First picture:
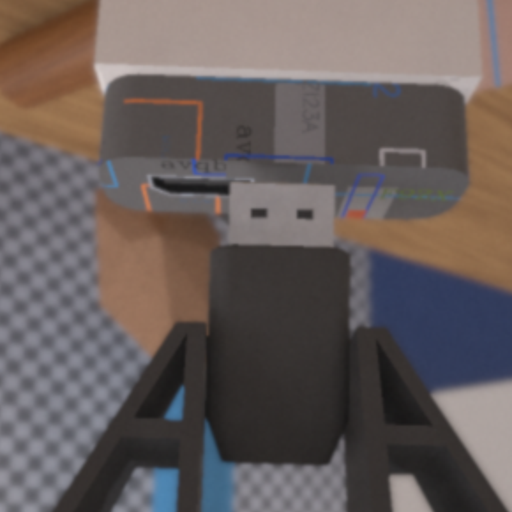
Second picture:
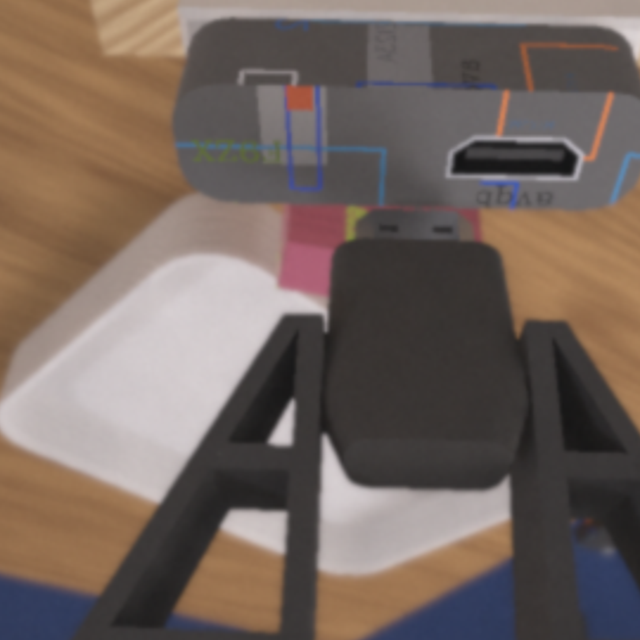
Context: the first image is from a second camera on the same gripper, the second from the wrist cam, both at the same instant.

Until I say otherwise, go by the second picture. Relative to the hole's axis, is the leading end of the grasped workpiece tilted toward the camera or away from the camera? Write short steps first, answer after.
Leading end at (413, 224)
30 mm back along its center line: (423, 404)
If it were straight, that would be at (421, 436)
The difference has a component of 28.1 px toward the camera
At about 5.82 px/mm, that's 28.1 / 5.82 = 4.8 mm
Its back end leans asin(4.8 / 30) = 9° that way, so its leading end points away from the camera
Final answer: away
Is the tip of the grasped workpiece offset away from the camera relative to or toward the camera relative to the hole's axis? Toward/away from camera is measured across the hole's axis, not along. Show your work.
The second picture: leading end at (413, 224), hole at (515, 158)
The first picture: leading end at (281, 187), hole at (201, 186)
Let g be the gap along the axis, d the offset away from the second picture's camera, and s the offset to the right in the second picture
s ≈ -12.6 mm
In the second picture it looks 5.3 mm out along the axis: 0.64 g + 0.76 d + 0.07 s = 5.3
In the first picture it looks -0.5 mm out along the axis: 0.89 g - 0.45 d + 0.11 s = -0.5
Solving: g = 3.6 mm, d = 5.1 mm
Final answer: away
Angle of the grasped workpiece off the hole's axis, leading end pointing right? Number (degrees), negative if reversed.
-1
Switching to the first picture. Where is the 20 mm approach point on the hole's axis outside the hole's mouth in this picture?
(195, 314)
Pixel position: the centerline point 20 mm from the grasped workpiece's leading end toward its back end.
(277, 332)
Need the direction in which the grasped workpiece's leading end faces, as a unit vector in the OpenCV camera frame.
[0.03, -1.00, 0.06]
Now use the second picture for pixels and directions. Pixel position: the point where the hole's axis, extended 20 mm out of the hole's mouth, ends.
(535, 286)
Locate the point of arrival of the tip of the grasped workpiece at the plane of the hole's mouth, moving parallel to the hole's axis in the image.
(412, 204)
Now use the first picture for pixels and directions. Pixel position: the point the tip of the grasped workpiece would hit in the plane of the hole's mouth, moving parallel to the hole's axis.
(281, 164)
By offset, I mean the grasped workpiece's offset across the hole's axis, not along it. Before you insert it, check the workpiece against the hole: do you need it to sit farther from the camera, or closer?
Farther
